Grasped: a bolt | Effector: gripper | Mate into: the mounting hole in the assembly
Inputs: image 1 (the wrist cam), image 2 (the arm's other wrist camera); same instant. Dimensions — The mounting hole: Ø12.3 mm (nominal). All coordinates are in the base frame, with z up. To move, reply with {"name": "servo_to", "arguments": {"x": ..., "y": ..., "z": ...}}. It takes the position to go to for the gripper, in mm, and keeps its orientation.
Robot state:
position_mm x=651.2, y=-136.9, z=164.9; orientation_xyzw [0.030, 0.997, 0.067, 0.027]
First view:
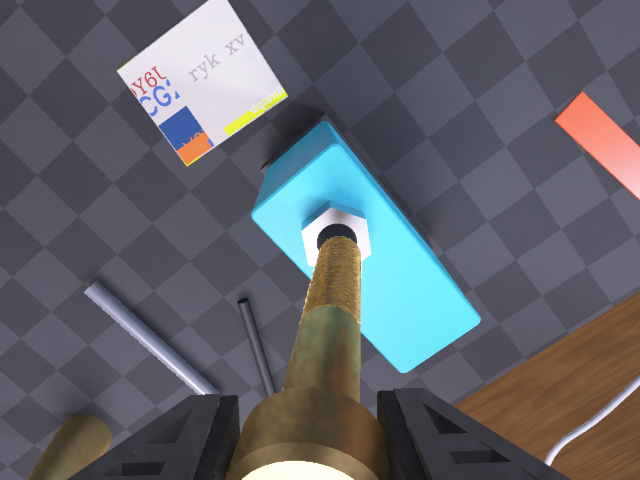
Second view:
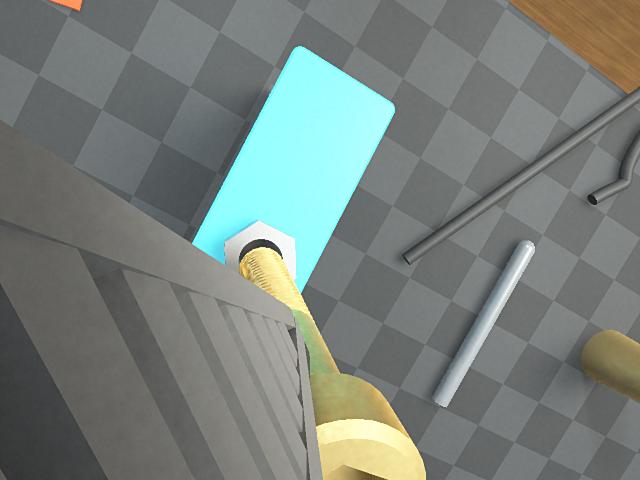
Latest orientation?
[0.030, 0.997, 0.067, 0.027]
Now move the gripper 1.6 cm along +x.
{"name": "servo_to", "arguments": {"x": 667.2, "y": -136.9, "z": 164.9}}
